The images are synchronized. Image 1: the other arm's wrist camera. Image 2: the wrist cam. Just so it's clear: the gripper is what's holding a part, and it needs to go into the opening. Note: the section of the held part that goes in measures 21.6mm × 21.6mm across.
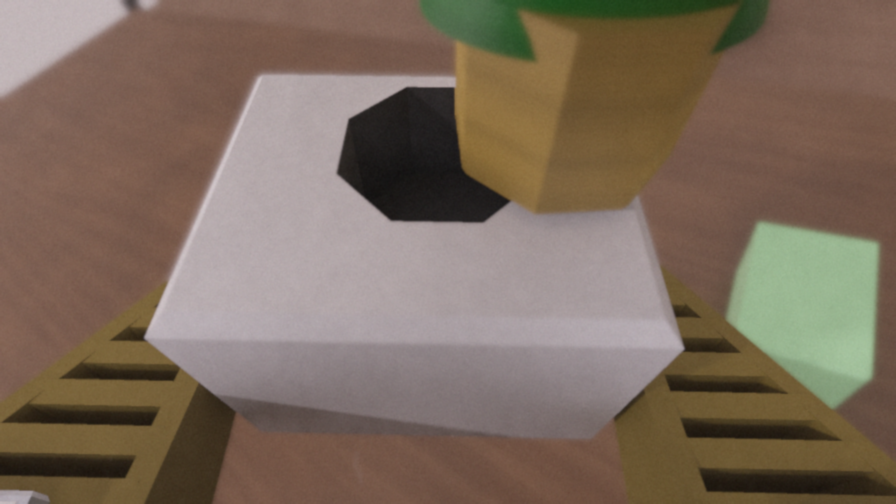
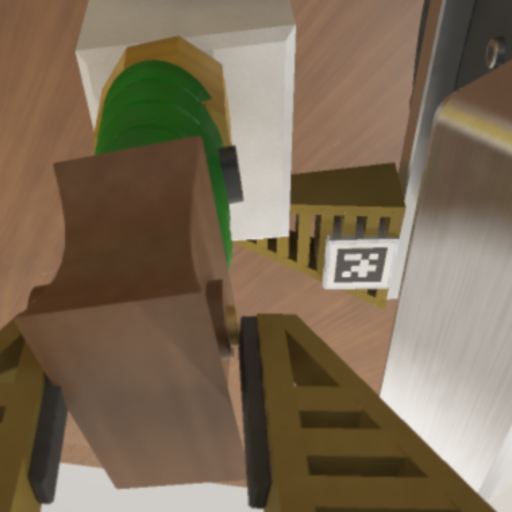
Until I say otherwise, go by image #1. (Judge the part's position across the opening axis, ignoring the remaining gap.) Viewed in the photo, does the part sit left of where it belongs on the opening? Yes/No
No
